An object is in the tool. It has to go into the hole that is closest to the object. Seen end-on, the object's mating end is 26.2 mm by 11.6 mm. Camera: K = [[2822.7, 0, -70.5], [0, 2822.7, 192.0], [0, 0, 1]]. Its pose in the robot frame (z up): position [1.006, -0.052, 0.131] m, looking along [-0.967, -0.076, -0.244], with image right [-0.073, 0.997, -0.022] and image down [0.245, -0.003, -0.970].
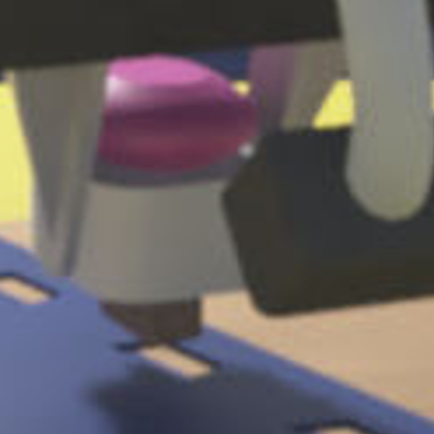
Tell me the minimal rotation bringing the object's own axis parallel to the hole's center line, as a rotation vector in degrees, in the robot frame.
[0, 0, 0]
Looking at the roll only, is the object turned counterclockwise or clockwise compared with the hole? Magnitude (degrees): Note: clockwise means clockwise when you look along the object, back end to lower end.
Clockwise, 9°
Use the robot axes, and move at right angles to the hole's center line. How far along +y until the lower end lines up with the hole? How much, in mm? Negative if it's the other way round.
3.2
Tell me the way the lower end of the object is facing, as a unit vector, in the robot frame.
[0.00, 0.00, -1.00]
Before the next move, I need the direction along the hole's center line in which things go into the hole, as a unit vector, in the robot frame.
[0.00, 0.00, -1.00]
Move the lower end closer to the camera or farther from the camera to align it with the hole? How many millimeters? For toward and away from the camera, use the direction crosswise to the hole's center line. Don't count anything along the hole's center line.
Unclear from this view: somewhere between 4.0 mm closer and 6.0 mm farther. I'd look again from closer, or from another side.
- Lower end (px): x=152, y=328
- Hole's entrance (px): x=169, y=356
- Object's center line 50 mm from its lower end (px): x=152, y=83
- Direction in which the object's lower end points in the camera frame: [0.02, 0.97, 0.24]
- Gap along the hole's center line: 7.3 mm
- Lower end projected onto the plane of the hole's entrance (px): x=153, y=362
